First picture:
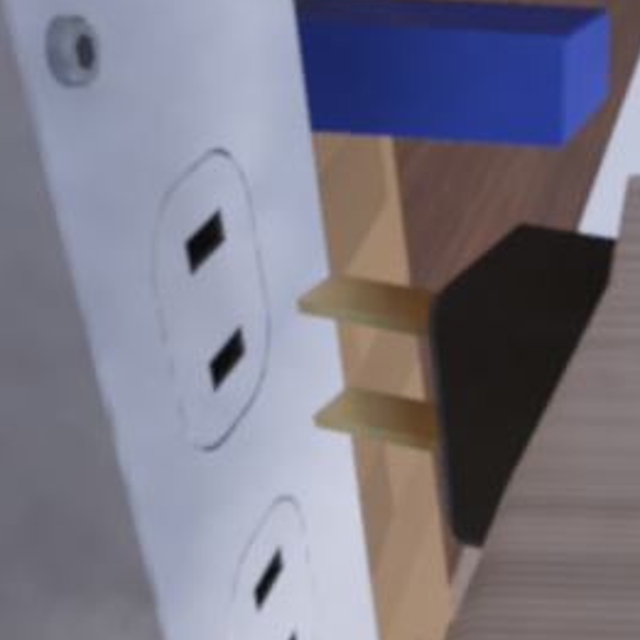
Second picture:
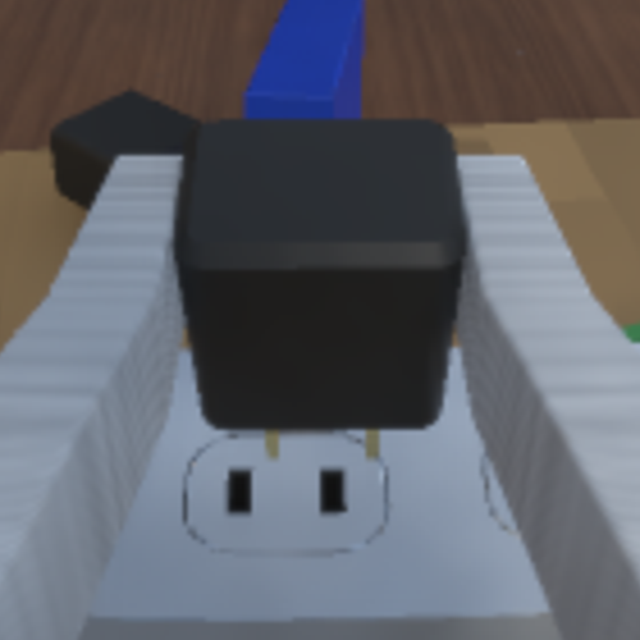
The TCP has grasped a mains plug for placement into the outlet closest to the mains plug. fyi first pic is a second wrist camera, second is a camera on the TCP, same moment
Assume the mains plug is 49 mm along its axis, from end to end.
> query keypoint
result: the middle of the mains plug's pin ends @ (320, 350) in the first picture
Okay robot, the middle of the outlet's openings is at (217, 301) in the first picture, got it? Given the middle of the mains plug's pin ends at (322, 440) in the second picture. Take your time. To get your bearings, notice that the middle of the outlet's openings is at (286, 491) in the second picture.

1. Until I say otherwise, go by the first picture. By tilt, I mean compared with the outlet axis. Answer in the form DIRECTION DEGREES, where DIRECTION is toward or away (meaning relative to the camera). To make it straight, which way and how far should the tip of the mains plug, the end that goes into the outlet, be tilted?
toward 13
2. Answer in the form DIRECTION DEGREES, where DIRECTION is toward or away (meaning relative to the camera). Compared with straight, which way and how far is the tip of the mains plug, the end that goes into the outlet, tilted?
away 13
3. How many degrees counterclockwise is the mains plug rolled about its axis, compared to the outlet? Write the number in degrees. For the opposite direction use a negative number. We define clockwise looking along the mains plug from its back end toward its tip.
-1
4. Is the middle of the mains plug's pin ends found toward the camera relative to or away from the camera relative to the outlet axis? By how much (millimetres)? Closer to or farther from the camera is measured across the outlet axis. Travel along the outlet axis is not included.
Away, 3 mm
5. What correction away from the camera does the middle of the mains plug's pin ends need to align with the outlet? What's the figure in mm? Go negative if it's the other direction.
-3
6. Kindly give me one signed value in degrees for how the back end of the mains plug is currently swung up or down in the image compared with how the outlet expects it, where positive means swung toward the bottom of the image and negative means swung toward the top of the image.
+6°
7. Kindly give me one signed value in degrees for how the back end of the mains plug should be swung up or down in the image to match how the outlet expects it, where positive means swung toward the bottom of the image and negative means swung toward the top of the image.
-6°
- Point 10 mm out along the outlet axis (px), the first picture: (318, 308)
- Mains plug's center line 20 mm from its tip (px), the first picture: (504, 386)
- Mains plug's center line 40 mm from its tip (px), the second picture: (319, 240)
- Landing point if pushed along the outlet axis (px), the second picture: (322, 488)
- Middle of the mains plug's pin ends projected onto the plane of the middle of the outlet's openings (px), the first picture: (226, 344)
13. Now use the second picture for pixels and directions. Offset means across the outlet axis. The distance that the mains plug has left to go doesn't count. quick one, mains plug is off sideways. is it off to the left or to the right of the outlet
to the right
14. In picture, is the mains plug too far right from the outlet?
Yes
